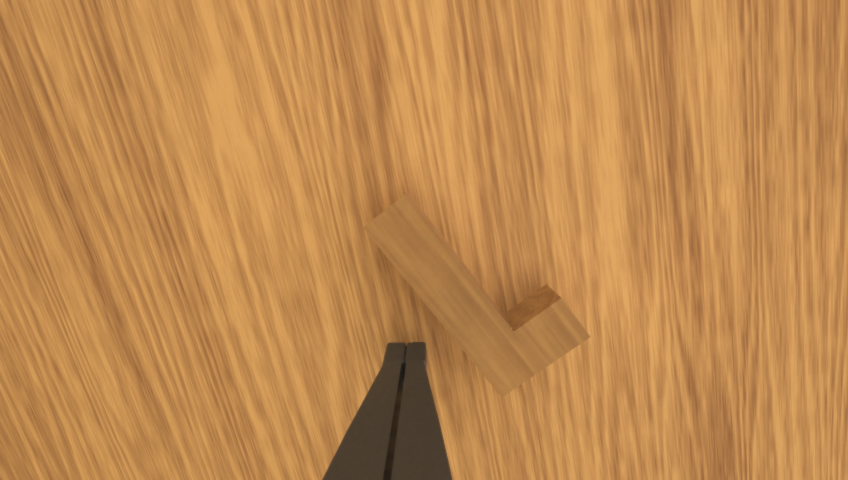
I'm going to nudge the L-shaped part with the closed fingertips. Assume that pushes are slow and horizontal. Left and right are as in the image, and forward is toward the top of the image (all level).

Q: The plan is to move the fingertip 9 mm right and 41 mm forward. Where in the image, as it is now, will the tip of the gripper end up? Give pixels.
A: (426, 264)

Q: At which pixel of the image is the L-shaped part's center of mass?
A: (473, 299)

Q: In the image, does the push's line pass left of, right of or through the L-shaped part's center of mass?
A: Left of it

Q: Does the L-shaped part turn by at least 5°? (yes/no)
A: yes

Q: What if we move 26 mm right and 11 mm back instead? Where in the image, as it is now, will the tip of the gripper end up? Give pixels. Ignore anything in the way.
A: (465, 379)

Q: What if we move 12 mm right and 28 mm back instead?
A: (433, 411)
